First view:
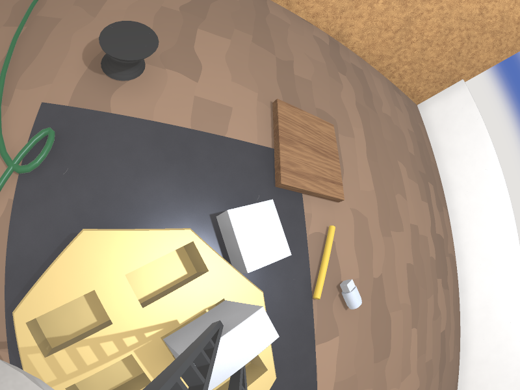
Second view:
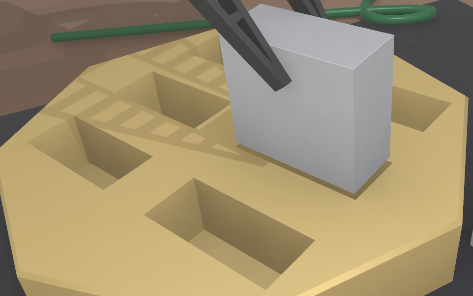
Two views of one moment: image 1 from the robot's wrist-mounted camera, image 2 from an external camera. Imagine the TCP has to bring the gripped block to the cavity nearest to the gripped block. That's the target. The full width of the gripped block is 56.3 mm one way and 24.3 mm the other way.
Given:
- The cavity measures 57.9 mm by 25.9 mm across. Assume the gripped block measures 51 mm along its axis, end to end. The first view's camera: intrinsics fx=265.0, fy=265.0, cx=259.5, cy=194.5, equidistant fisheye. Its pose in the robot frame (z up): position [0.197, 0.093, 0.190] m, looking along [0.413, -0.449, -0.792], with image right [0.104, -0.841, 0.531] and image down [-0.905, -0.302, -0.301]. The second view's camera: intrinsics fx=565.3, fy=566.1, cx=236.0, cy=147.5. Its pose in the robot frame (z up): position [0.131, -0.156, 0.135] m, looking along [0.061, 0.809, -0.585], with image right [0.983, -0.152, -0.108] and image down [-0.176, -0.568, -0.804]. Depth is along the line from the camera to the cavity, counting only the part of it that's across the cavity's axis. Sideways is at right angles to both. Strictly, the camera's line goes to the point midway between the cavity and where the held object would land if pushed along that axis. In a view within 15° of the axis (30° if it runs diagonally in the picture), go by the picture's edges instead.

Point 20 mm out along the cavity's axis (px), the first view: (212, 336)
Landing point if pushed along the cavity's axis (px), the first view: (202, 332)
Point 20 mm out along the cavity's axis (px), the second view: (308, 112)
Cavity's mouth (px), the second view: (310, 154)
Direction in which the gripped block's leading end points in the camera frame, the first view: [-0.55, 0.26, 0.79]
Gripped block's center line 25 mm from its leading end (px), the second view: (306, 97)
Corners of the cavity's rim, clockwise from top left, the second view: (235, 146), (274, 117), (392, 162), (355, 200)
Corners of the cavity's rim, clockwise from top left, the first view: (160, 337), (224, 298), (239, 325), (179, 366)
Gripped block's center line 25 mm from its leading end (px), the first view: (217, 339)
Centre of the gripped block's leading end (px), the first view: (203, 332)
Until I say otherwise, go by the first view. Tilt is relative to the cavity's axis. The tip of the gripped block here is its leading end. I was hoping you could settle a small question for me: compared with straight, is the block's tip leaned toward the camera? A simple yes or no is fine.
Yes
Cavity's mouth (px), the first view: (202, 332)
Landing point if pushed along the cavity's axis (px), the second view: (310, 154)
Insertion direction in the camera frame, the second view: [0.11, 0.80, 0.58]
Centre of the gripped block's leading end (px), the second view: (309, 149)
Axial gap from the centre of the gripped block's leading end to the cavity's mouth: 2 mm
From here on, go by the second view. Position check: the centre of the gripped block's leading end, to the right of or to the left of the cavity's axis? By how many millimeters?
0 mm
